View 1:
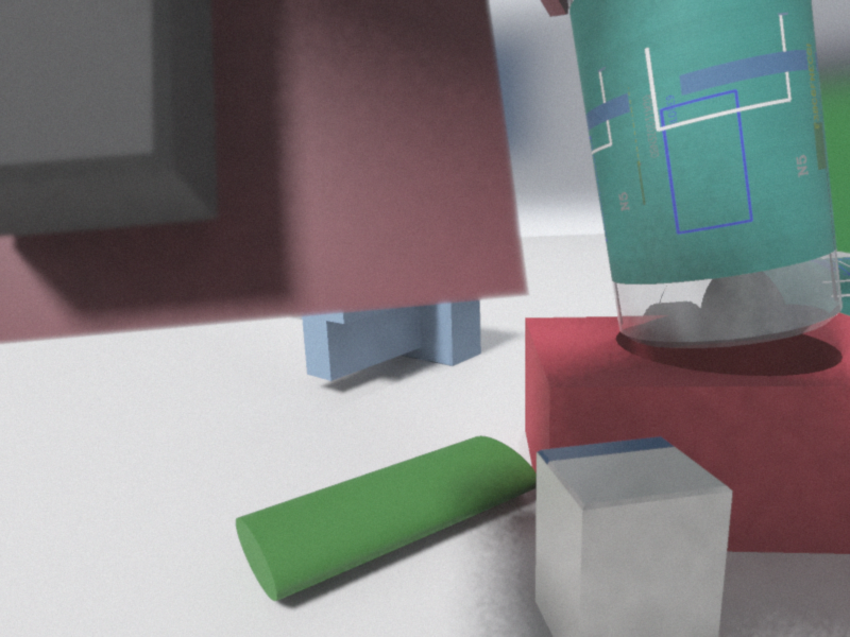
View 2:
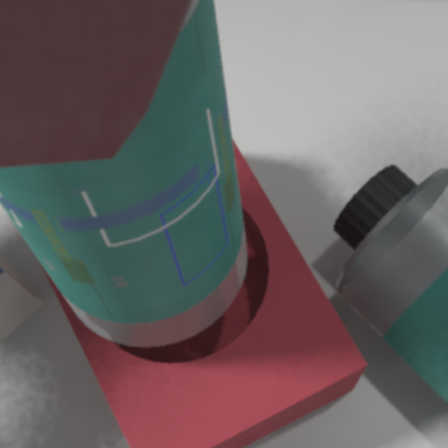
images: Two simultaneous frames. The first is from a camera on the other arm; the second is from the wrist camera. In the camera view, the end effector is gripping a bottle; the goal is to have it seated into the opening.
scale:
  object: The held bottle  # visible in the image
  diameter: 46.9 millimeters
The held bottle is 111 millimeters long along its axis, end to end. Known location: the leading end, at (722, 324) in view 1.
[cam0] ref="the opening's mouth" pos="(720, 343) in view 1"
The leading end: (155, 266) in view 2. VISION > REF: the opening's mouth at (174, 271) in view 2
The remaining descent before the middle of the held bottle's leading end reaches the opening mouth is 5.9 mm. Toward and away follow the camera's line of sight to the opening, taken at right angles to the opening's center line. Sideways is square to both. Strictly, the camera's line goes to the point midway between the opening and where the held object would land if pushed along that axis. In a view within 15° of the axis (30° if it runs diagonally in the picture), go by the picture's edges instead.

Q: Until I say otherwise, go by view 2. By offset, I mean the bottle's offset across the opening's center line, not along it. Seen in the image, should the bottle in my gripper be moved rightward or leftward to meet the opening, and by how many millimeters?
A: Rightward, 4 mm

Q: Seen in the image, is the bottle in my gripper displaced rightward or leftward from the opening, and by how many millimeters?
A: Leftward, 4 mm

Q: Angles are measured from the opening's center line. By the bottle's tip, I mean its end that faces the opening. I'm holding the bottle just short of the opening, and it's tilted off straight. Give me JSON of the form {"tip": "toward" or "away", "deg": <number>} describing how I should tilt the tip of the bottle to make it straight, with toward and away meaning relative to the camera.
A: {"tip": "away", "deg": 10}
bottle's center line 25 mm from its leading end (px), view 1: (709, 220)
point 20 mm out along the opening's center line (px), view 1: (727, 263)
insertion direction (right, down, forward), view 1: [0.04, 0.97, 0.23]
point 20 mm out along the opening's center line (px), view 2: (159, 242)
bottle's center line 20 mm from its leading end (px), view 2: (137, 220)
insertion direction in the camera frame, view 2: [0.14, 0.17, 0.97]
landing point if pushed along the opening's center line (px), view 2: (159, 273)
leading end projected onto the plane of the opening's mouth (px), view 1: (720, 347)
